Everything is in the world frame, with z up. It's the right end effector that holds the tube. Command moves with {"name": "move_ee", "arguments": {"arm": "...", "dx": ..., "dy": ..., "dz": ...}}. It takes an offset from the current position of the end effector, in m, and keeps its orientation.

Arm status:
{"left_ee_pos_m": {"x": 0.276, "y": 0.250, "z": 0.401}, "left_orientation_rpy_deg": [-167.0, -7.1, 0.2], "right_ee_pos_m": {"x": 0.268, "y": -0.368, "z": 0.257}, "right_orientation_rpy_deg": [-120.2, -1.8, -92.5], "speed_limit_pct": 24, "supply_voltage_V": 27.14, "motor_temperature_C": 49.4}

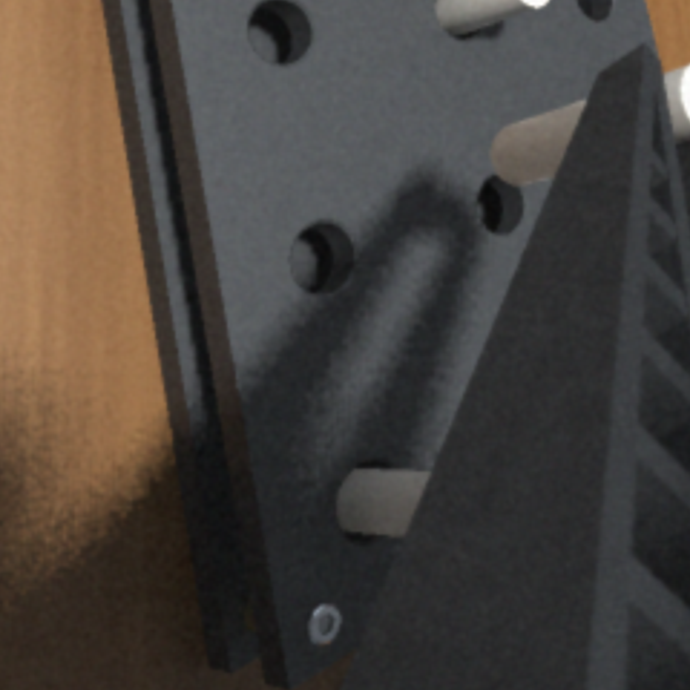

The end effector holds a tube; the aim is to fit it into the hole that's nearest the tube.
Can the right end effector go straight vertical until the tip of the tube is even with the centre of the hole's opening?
{"name": "move_ee", "arguments": {"arm": "right", "dx": 0.000, "dy": 0.000, "dz": -0.038}}

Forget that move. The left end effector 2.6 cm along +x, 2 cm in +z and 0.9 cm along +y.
{"name": "move_ee", "arguments": {"arm": "left", "dx": 0.026, "dy": 0.009, "dz": 0.020}}
